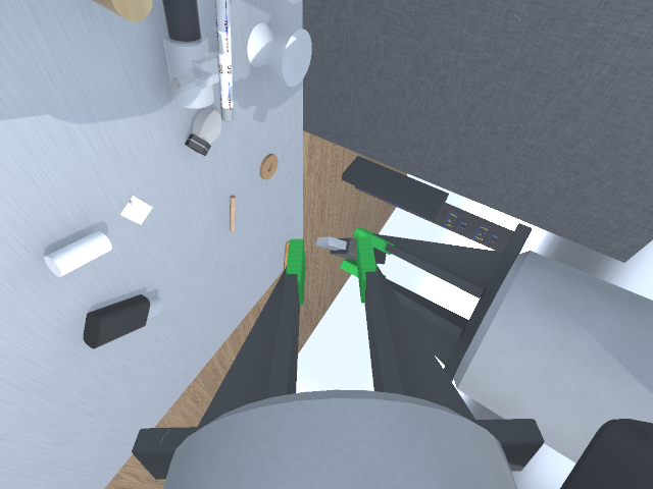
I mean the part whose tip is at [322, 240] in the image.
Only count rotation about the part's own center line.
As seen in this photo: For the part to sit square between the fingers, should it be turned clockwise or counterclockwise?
Clockwise
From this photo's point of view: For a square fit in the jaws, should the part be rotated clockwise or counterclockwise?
Clockwise
